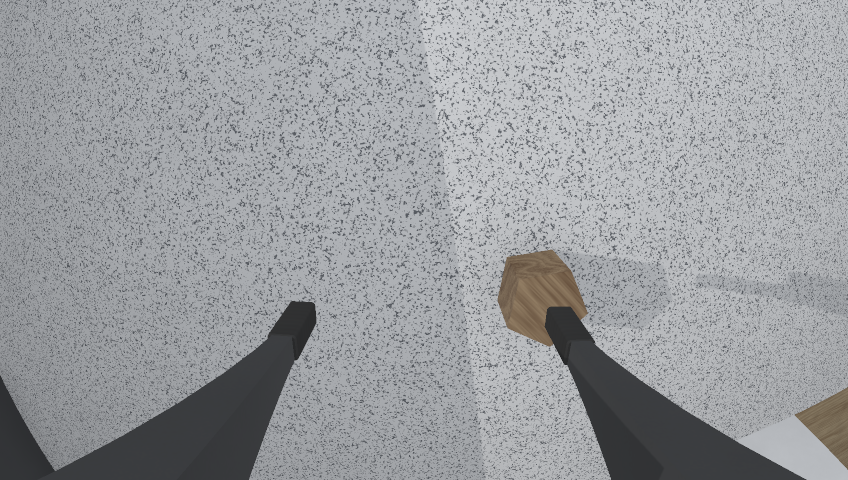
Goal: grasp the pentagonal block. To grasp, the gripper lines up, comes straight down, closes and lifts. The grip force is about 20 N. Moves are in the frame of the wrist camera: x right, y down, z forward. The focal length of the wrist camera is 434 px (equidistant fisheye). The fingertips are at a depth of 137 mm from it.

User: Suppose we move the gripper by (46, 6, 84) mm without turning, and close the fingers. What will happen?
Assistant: It's held firmly, and lifts cleanly.

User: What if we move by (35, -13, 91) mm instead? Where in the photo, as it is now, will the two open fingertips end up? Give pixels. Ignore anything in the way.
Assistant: (424, 261) and (562, 263)

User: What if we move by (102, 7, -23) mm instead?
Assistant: (650, 345) and (807, 328)
